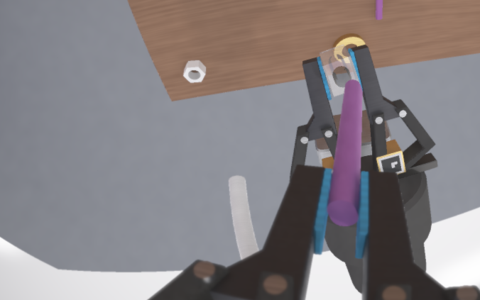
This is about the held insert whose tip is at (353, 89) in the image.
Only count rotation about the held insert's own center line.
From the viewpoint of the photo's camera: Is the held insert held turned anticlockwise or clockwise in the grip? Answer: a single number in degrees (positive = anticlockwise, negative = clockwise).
22
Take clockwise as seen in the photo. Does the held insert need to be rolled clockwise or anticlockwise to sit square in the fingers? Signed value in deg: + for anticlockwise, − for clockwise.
-22
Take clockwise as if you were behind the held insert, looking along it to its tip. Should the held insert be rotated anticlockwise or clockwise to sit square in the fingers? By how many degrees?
22° clockwise
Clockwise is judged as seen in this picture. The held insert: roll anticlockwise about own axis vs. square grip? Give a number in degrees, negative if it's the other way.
22
